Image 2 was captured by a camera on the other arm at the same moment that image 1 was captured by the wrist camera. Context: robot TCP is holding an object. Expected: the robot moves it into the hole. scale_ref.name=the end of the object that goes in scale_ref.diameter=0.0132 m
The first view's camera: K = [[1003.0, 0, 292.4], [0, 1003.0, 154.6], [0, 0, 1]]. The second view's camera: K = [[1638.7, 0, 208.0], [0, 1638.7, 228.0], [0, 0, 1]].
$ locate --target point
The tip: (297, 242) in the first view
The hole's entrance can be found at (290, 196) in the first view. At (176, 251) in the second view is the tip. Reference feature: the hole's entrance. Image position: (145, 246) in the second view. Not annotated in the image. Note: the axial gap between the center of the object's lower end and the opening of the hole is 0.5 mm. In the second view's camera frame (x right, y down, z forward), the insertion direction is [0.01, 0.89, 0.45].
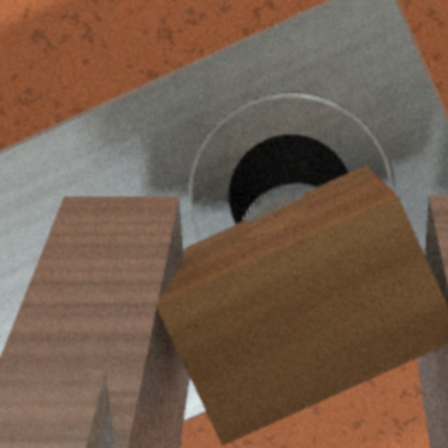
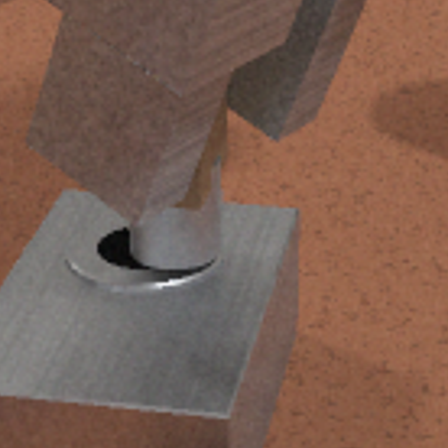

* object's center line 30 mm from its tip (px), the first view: (306, 302)
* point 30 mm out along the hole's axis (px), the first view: (286, 259)
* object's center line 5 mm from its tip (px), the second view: (175, 218)
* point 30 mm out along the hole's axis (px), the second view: (140, 48)
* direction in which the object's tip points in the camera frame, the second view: [0.03, 0.92, 0.40]
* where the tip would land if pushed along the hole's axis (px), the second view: (176, 254)
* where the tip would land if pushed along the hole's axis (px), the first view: (297, 241)
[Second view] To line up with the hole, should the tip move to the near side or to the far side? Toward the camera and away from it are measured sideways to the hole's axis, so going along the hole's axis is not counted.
far side
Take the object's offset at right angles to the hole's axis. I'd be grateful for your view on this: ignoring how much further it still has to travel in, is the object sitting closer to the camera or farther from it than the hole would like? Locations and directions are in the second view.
closer
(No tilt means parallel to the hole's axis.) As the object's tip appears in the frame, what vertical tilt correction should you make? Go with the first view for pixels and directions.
Tip tilted up
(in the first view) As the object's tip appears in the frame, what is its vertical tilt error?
Tip tilted down
